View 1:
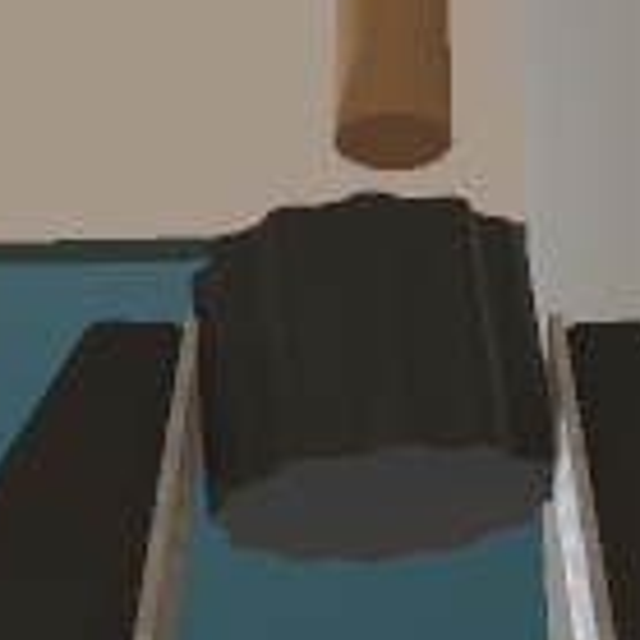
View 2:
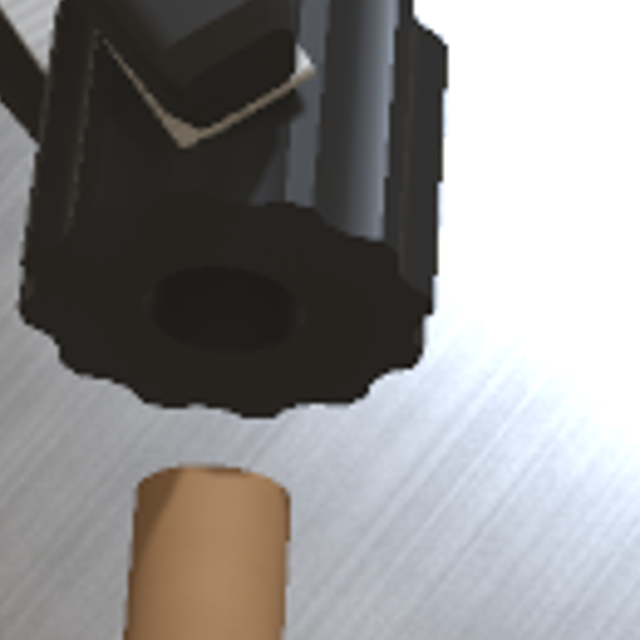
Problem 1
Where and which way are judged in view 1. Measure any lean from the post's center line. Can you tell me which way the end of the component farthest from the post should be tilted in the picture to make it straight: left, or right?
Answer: Left

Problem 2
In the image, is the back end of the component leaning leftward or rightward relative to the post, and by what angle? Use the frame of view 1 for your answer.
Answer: Rightward, 6°

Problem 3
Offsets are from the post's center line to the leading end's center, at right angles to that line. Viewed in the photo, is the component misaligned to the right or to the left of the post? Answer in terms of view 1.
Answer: Left

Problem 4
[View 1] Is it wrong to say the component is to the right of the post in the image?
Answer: Yes
